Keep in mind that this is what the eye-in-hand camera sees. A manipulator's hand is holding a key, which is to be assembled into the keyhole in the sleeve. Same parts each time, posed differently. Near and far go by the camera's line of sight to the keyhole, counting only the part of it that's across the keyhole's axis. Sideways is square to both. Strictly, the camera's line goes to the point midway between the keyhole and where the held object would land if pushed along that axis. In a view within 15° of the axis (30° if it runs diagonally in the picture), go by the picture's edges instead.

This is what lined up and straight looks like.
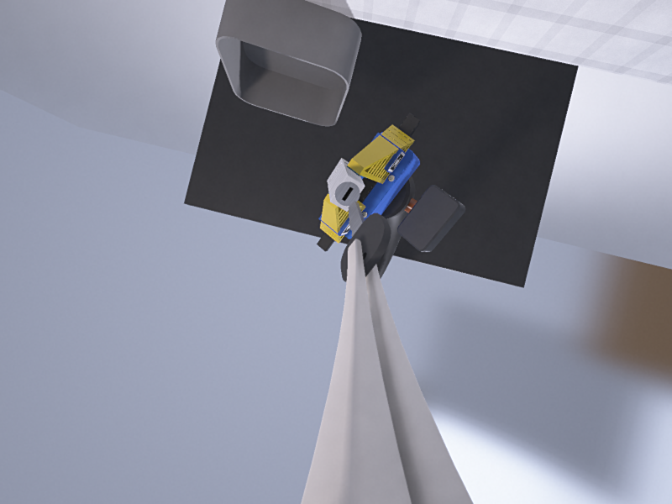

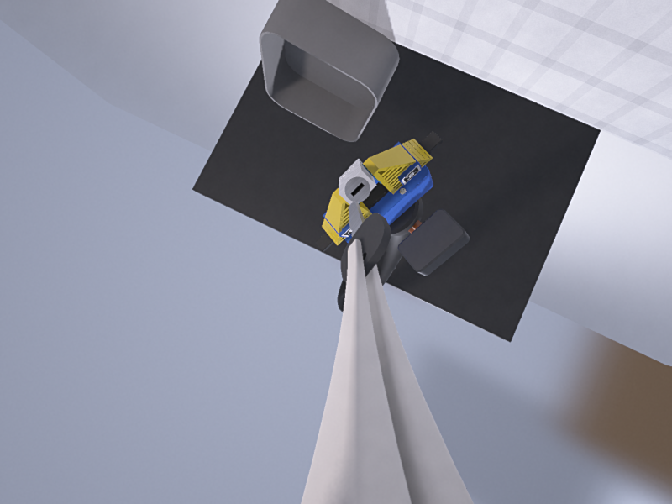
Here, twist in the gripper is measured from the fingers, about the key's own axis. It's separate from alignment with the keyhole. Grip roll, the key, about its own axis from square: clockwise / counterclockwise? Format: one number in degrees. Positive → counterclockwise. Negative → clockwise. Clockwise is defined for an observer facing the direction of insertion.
0
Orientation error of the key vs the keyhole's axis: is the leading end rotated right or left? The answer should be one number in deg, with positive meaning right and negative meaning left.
-5
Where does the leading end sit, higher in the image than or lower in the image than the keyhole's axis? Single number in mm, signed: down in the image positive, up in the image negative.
4
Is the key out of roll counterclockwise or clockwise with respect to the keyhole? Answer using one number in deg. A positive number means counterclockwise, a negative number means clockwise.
11
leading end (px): (351, 206)
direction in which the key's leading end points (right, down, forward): [-0.07, -0.49, 0.87]
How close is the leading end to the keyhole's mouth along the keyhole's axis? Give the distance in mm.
Hard to tell from nearly end-on: about 9 to 28 mm. A look from the side would settle it.

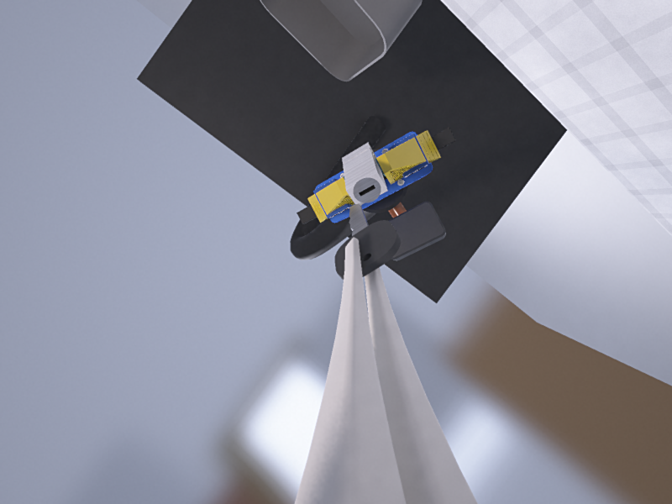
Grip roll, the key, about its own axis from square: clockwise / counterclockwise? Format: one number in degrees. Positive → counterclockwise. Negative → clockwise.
-22
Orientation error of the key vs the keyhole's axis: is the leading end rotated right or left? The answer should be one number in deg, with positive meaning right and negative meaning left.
-4
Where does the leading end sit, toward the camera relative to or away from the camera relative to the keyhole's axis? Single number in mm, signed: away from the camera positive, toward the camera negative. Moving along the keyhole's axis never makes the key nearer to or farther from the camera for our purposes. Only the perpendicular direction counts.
6
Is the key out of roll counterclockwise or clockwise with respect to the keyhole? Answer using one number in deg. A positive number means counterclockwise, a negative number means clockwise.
3
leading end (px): (352, 207)
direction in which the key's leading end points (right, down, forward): [-0.07, -0.49, 0.87]
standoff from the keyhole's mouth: 5 mm

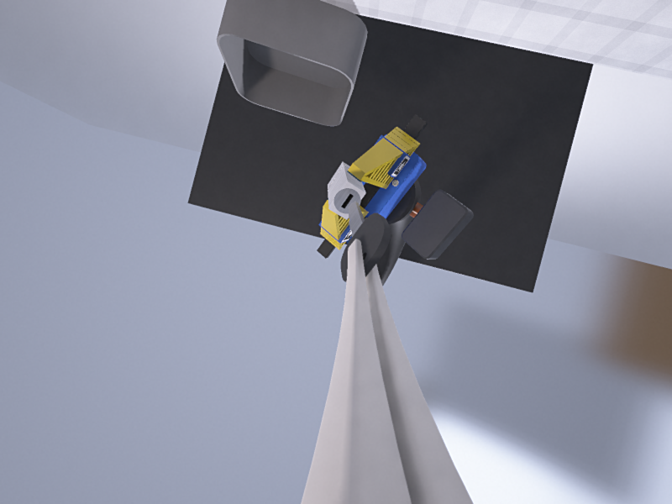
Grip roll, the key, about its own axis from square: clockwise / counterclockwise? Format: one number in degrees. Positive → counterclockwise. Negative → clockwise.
0
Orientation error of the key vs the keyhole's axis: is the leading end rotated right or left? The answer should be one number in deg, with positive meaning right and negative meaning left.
-1
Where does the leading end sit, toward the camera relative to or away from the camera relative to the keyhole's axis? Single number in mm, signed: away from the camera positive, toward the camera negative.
0
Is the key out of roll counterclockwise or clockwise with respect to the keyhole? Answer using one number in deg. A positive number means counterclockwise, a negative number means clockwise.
0
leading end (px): (351, 206)
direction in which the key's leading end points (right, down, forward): [-0.07, -0.49, 0.87]
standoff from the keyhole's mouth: 8 mm

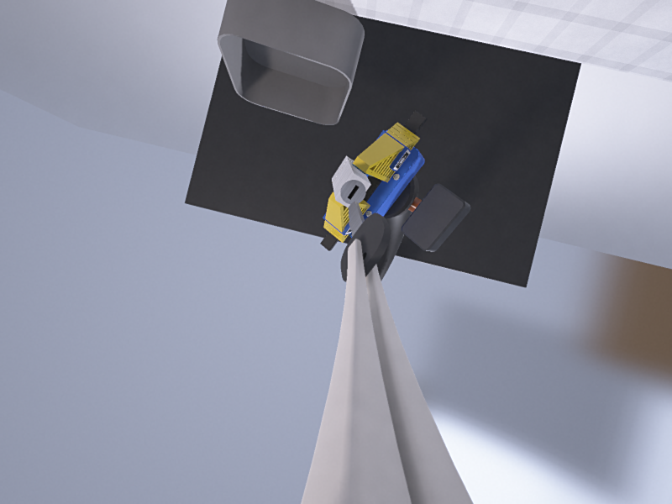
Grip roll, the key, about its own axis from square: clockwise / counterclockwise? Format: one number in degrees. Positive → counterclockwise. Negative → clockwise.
0
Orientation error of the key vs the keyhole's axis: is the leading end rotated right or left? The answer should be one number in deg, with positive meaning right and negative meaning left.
0
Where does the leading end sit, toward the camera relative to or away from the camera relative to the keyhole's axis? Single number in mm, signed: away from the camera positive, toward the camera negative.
1
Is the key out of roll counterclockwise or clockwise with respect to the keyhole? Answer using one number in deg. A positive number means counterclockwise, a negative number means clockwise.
0
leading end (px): (351, 206)
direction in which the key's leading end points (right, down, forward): [-0.07, -0.49, 0.87]
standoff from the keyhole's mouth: 17 mm

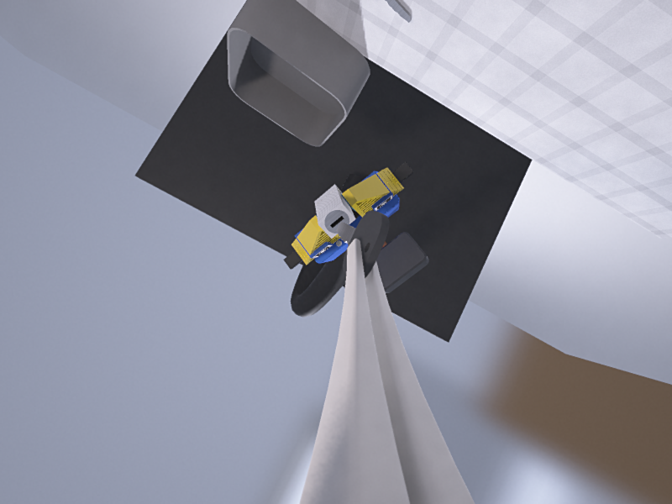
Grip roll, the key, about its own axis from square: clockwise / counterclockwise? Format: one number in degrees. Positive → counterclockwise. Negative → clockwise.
6
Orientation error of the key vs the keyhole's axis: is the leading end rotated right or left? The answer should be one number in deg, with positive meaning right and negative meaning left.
-10
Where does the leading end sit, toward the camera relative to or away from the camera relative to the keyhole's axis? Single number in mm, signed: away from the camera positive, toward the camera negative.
-2
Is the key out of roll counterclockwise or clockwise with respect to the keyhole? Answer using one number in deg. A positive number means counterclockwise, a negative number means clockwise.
24
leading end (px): (338, 229)
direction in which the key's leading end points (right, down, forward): [-0.21, -0.21, 0.96]
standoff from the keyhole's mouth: 14 mm

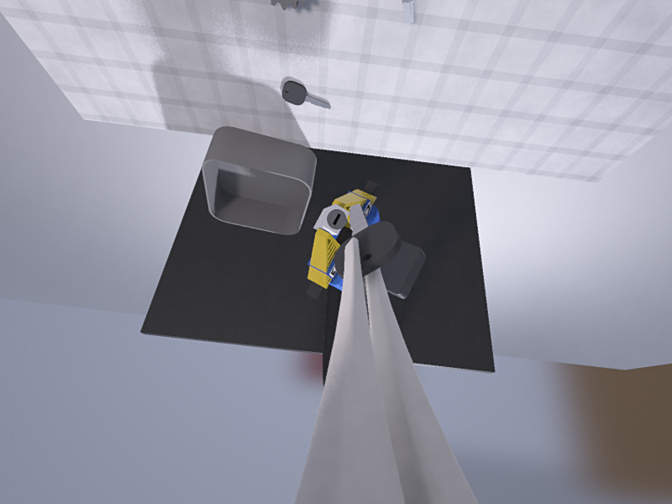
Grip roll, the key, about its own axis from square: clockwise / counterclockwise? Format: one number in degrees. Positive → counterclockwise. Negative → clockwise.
-24
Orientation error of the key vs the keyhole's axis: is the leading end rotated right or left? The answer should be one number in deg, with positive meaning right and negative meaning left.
9
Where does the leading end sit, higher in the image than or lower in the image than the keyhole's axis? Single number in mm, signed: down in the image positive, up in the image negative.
-3
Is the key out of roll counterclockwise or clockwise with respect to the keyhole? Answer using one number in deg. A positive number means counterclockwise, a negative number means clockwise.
-24
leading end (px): (353, 207)
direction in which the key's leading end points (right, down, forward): [-0.07, -0.49, 0.87]
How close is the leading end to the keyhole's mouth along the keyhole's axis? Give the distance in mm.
Hard to tell from nearly end-on: about 49 to 74 mm. A look from the side would settle it.

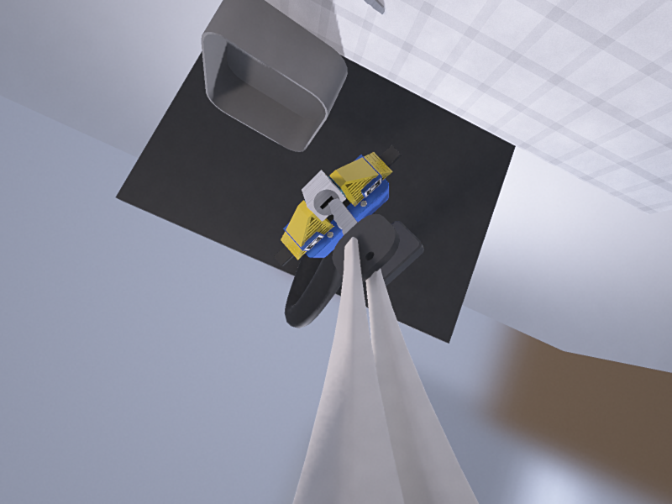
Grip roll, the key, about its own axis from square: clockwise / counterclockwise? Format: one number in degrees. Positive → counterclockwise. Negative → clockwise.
-15
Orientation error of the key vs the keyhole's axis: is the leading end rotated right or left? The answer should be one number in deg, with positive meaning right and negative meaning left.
-3
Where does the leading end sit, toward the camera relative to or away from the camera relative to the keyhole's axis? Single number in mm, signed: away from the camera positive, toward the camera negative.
-2
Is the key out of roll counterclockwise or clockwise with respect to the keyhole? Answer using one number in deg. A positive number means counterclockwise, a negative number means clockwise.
0
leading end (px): (331, 203)
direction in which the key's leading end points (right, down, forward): [-0.29, -0.51, 0.81]
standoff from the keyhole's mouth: 11 mm
